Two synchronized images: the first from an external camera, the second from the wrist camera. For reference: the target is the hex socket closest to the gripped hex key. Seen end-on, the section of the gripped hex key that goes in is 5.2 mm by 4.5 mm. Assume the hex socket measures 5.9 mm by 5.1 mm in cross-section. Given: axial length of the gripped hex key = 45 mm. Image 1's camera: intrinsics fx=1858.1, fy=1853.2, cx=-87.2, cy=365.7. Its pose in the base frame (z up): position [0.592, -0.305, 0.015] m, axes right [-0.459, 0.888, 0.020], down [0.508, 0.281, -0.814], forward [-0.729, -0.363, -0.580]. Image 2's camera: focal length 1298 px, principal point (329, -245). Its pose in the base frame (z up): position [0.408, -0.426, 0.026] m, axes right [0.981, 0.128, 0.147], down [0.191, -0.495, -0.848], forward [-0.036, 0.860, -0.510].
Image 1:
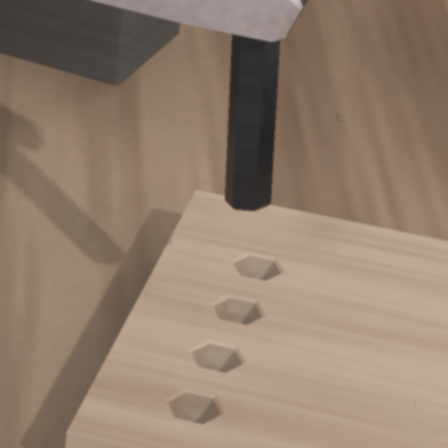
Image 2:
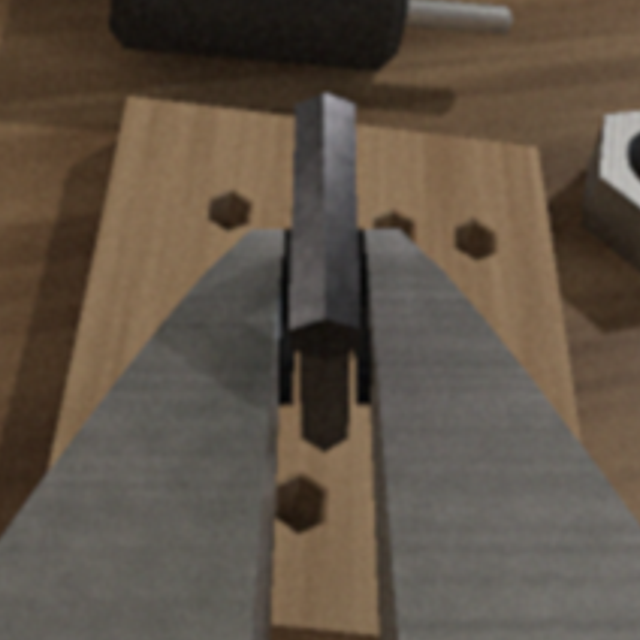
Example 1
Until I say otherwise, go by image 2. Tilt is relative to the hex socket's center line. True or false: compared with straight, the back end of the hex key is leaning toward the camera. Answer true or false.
true

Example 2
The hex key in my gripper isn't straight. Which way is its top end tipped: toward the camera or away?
Toward the camera.

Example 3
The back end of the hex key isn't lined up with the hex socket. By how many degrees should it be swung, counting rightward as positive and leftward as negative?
+7°

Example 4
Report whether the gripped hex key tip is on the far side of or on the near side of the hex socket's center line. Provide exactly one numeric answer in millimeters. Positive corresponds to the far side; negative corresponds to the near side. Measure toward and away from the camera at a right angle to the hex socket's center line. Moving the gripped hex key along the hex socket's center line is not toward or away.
-0.5

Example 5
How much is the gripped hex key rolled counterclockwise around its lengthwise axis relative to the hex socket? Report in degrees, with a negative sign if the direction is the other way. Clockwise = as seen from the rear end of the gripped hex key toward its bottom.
2
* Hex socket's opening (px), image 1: (238, 309)
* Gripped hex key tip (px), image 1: (247, 204)
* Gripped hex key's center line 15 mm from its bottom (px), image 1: (254, 74)
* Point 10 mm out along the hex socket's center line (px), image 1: (248, 235)
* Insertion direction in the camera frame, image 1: [-0.02, 0.81, 0.58]
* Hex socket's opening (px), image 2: (300, 502)
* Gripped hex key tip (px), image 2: (324, 426)
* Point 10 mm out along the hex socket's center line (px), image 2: (314, 445)
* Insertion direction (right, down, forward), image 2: [-0.15, 0.85, 0.51]
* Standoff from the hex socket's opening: 14.2 mm
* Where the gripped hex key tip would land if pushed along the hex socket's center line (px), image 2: (304, 509)
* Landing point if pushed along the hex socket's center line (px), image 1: (232, 310)

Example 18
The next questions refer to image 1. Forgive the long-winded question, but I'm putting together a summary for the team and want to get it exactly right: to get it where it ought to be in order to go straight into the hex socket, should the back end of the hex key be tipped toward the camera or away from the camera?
Toward

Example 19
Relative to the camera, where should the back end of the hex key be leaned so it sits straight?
Toward the camera

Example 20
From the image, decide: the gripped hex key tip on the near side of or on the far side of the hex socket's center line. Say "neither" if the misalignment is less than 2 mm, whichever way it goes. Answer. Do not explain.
neither

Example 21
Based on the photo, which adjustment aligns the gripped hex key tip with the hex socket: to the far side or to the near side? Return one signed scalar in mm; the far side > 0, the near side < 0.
0.3
